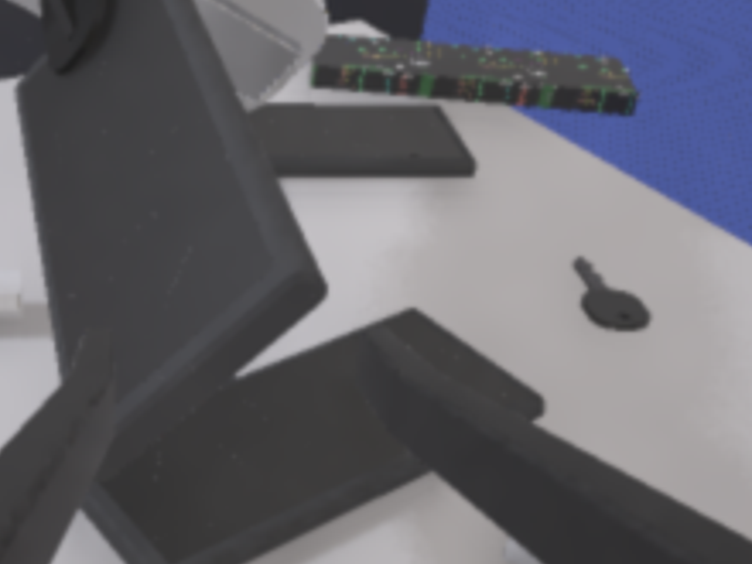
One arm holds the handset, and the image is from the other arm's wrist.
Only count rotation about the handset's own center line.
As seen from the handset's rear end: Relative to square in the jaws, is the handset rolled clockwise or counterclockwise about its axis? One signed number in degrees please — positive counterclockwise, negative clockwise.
+8.9

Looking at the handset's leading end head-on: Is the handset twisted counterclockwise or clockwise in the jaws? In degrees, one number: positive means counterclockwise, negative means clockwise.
-8.9
